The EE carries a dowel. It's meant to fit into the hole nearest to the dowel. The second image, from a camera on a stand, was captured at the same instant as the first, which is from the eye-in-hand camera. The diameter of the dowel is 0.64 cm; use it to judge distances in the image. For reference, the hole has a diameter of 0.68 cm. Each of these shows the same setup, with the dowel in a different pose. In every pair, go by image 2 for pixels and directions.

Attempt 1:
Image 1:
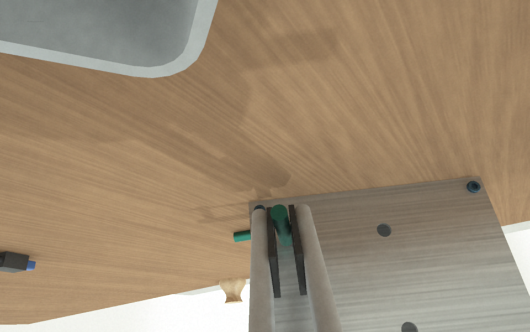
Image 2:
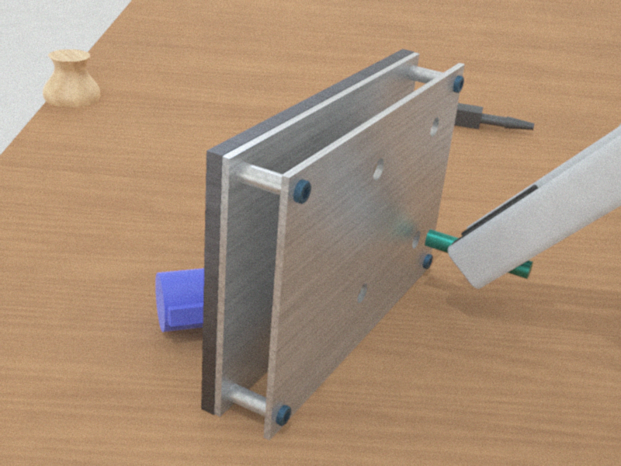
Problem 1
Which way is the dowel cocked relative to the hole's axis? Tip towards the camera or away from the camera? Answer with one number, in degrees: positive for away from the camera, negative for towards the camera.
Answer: -3
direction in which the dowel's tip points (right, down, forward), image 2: [-0.88, -0.30, 0.36]
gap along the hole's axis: 3.0 mm

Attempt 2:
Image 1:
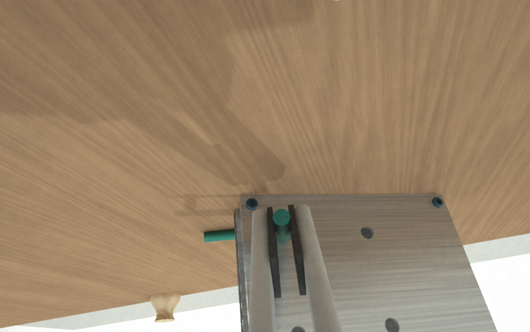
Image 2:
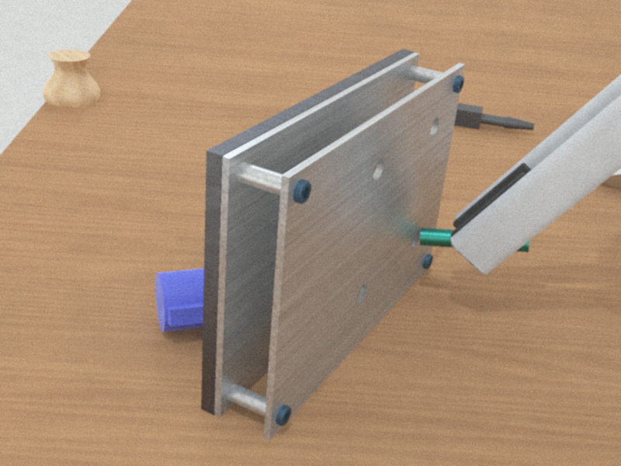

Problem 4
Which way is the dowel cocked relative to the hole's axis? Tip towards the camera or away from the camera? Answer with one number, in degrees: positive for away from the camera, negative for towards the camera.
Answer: -10
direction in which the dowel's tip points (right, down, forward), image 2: [-0.97, -0.06, 0.23]
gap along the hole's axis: 1.1 mm

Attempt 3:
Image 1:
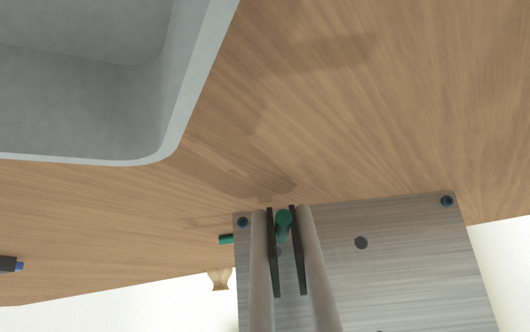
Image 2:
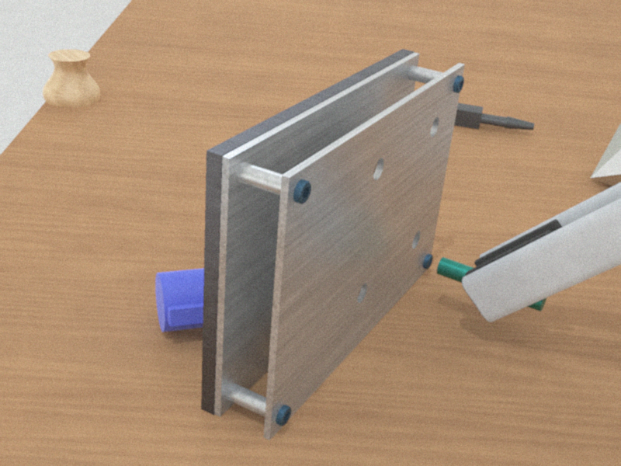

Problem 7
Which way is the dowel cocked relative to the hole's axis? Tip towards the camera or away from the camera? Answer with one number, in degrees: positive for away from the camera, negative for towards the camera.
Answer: 2
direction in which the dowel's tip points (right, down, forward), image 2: [-0.85, -0.31, 0.43]
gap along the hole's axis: 11.5 mm
